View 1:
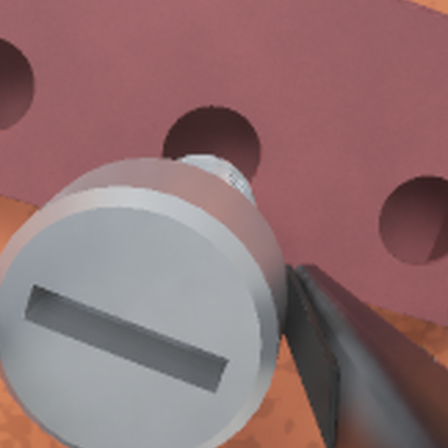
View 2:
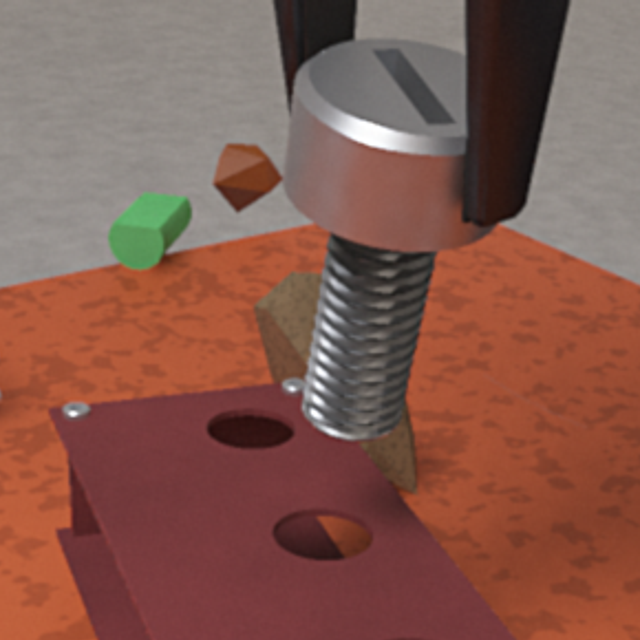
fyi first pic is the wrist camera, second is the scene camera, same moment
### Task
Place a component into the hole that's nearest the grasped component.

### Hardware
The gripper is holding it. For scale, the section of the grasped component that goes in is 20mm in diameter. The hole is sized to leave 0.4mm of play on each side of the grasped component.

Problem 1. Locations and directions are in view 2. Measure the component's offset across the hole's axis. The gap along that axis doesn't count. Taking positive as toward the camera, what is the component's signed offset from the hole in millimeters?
+1.2 mm

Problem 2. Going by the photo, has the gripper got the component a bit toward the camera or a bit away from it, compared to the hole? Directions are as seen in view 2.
A bit toward the camera, 1.2 mm.

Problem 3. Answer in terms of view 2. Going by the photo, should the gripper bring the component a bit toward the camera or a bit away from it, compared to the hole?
A bit away from the camera, 1.2 mm.

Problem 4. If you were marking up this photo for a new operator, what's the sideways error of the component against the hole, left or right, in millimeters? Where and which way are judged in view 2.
Right, 4.0 mm

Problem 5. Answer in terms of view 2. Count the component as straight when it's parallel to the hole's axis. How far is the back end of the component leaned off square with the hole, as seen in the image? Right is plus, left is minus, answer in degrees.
5°

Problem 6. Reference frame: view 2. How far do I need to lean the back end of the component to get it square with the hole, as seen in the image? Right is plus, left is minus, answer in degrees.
-5°

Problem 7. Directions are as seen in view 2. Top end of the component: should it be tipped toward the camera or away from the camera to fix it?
away

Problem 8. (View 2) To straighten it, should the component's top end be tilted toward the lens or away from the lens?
Away from the lens, 11 degrees.

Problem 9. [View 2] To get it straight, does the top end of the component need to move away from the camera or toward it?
Away
